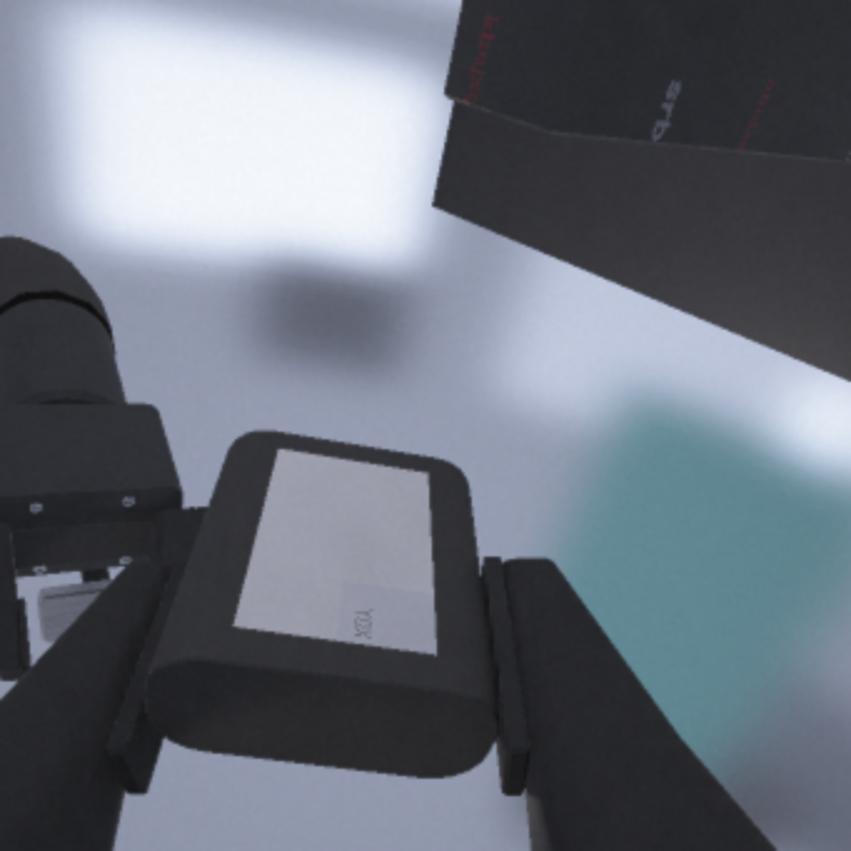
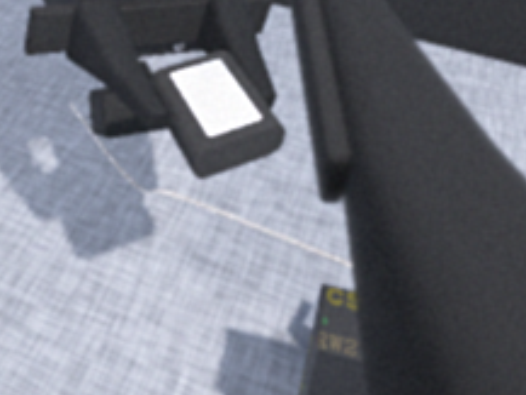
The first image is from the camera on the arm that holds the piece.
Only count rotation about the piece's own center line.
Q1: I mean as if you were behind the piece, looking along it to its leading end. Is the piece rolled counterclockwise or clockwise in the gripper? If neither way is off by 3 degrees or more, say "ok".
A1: clockwise
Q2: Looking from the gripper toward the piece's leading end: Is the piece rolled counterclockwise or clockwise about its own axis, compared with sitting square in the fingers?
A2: clockwise
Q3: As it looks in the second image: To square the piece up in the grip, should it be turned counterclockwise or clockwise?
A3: clockwise
